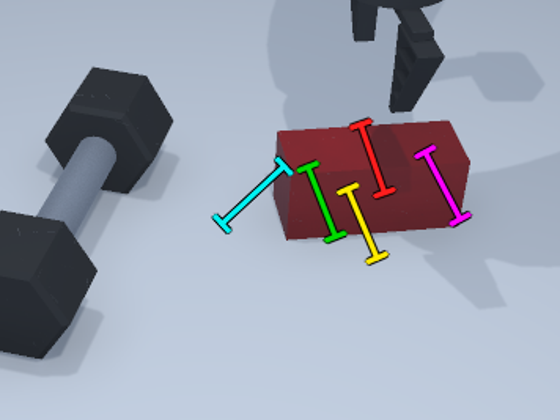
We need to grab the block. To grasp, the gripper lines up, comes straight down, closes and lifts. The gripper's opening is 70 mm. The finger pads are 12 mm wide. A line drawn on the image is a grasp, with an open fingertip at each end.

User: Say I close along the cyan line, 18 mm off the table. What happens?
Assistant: A finger catches its edge, and pushes it aside.
